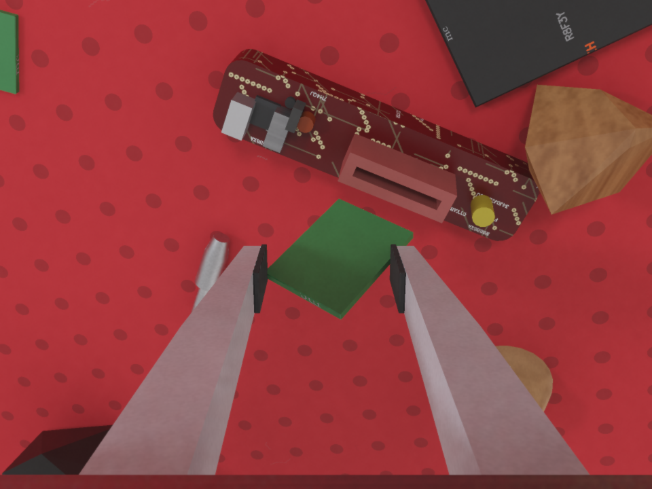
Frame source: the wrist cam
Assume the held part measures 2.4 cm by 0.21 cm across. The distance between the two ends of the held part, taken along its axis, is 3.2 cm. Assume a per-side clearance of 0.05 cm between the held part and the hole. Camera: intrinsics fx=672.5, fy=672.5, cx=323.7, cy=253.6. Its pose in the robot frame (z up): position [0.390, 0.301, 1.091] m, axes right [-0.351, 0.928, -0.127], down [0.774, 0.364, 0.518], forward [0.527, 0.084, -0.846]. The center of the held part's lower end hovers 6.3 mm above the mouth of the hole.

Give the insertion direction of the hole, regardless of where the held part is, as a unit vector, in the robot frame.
[0.00, 0.00, -1.00]

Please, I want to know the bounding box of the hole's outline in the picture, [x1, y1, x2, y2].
[352, 166, 441, 210]

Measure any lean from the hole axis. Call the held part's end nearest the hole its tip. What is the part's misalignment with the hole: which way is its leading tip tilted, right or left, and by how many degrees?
Right, 30 degrees

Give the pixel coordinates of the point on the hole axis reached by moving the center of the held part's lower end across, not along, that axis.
[396, 199]

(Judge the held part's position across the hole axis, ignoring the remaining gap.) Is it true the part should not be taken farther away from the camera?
Yes

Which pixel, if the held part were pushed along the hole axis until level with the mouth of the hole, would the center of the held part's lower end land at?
[376, 206]

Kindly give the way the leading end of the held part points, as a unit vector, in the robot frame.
[-0.44, 0.38, -0.82]

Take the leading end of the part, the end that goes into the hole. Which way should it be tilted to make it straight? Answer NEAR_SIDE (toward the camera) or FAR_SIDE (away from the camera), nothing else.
FAR_SIDE

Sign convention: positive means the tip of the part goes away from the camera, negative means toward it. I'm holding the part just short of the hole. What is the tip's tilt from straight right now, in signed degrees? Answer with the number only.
-20

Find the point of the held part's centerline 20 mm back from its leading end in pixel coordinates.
[330, 264]

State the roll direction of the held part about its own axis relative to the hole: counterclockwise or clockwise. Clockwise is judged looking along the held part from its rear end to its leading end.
counterclockwise

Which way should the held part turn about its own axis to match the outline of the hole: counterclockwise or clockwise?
clockwise

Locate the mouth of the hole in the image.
[397, 188]

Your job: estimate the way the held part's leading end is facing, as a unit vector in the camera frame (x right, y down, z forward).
[0.61, -0.62, 0.49]

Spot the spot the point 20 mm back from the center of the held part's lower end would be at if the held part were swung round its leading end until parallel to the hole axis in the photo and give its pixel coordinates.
[370, 256]

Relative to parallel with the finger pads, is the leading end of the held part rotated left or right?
right

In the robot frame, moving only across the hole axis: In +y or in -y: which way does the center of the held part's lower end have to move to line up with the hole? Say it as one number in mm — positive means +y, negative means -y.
+3

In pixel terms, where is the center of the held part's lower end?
[375, 217]

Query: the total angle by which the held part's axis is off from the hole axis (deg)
35
